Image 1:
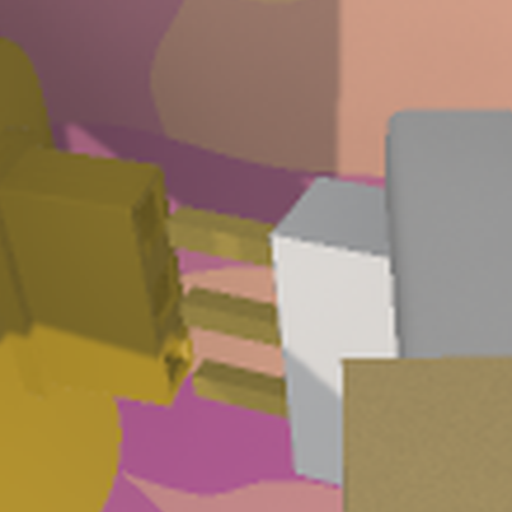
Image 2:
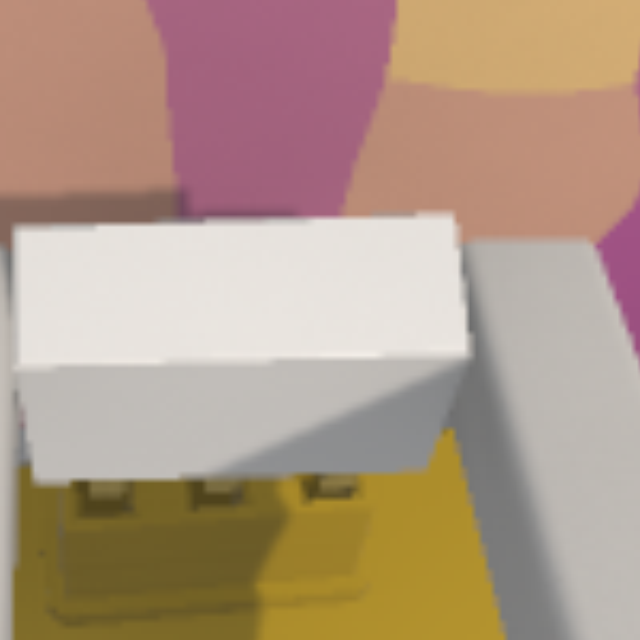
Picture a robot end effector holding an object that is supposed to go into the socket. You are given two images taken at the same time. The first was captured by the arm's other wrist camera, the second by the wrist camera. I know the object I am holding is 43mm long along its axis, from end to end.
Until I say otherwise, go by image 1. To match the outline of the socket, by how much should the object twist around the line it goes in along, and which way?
Anticlockwise, 4°.
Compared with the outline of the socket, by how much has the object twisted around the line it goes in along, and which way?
Clockwise, 4°.
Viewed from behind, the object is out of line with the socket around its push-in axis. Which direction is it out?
Clockwise
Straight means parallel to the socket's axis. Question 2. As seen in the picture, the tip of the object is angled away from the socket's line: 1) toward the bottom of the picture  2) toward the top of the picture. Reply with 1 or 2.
2
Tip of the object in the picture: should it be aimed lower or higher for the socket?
lower
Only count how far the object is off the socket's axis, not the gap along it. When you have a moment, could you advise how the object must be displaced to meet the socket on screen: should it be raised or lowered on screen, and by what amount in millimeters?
Raised, 1.1 mm
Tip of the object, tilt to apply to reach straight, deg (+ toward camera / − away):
7°
